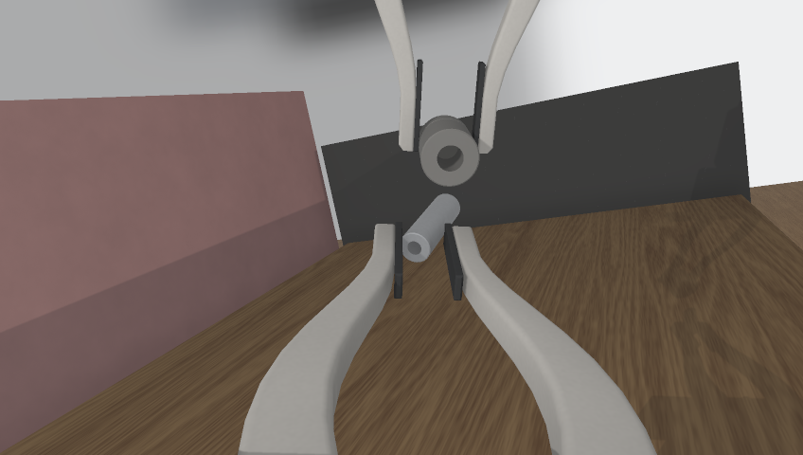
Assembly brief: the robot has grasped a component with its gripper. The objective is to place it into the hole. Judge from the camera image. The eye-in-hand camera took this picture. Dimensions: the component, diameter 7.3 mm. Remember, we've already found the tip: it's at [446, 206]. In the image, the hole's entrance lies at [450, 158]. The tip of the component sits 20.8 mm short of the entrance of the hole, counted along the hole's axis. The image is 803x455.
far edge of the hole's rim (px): [454, 170]
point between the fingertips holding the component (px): [422, 232]
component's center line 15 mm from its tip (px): [428, 229]
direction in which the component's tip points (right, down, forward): [0.36, -0.40, 0.84]
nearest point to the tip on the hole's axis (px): [457, 177]
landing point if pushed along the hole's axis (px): [440, 184]

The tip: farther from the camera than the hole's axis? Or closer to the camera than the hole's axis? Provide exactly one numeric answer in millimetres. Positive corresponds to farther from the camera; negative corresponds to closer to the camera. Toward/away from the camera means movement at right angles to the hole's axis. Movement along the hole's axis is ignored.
6.7

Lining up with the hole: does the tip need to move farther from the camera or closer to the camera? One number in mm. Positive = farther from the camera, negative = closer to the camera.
-6.7

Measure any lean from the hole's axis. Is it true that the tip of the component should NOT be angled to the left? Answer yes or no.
no
